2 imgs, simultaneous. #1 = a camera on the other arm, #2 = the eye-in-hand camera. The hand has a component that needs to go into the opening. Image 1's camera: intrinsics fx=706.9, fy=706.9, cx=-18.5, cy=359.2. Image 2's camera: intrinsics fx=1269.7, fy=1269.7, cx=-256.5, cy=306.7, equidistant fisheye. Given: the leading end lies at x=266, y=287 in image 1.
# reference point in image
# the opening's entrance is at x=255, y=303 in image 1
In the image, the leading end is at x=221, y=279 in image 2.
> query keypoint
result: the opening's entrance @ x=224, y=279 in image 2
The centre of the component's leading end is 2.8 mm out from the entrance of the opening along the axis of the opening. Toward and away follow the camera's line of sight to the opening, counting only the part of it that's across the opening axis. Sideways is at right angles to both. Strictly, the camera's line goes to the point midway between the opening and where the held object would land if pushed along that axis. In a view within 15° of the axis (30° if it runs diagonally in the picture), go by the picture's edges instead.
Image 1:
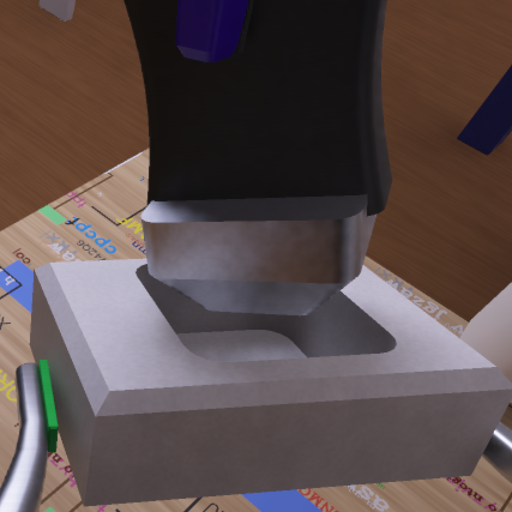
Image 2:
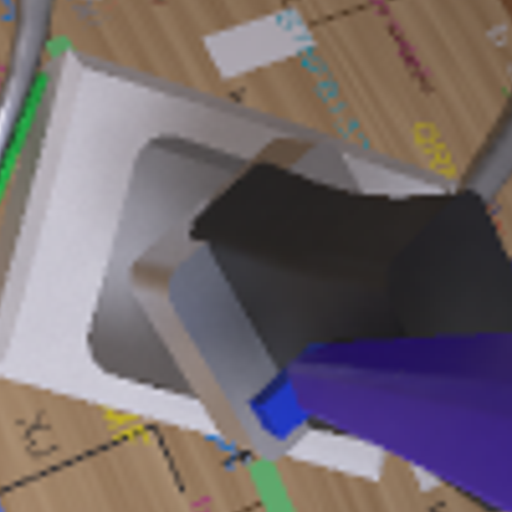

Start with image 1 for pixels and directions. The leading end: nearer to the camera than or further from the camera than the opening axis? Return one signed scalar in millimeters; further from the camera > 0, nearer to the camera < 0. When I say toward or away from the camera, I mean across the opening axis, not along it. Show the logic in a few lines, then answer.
Image 1: leading end at x=266, y=287, opening at x=255, y=303
Image 2: leading end at x=221, y=279, opening at x=224, y=279
Let g be the gap along the axis, d the offset away from image 1's camera, and s the offset to the right in image 1
s ≈ 1.1 mm
In image 1 it looks 2.9 mm out along the axis: 0.9 g + 0.44 d = 2.9
In image 2 it looks -0.4 mm out along the axis: 0.34 g - 0.62 d - 0.71 s = -0.4
Solving: g = 2.8 mm, d = 0.9 mm
Answer: 0.9

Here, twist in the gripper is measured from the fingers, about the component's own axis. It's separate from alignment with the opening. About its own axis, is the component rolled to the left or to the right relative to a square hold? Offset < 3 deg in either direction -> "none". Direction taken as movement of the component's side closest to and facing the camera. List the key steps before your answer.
Across its leading end, its midline runs from x=215, y=285 to x=322, y=288
Square in the fingers, that would run from x=221, y=278 to x=317, y=296
So it's rolled about 17° to the right
Answer: Right
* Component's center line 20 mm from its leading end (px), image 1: x=261, y=169
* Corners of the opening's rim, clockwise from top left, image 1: x=128, y=263, x=300, y=256, x=411, y=351, x=196, y=364
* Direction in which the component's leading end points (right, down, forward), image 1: [0.24, 0.82, 0.52]
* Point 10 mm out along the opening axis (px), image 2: x=250, y=282
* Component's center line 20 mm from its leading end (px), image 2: x=309, y=305
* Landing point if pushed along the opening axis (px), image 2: x=214, y=278
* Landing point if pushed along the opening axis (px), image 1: x=262, y=302

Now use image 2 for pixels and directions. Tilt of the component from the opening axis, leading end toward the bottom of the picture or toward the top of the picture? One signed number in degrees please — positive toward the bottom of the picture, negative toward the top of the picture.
-5

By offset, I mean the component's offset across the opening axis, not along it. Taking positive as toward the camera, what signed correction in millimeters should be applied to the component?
-1.4 mm

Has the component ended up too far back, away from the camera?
No
